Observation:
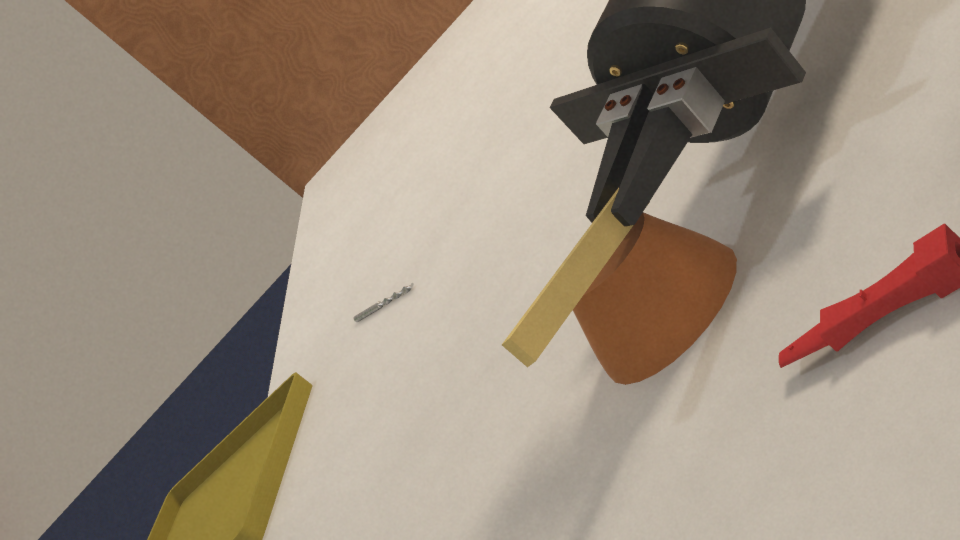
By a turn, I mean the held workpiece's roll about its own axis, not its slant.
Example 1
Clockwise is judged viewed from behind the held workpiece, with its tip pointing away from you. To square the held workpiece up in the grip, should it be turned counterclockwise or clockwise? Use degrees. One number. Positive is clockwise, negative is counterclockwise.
-21
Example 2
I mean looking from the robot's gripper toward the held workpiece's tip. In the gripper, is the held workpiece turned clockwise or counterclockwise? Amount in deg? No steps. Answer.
21° clockwise
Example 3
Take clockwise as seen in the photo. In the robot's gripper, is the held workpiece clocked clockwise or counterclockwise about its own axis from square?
Counterclockwise
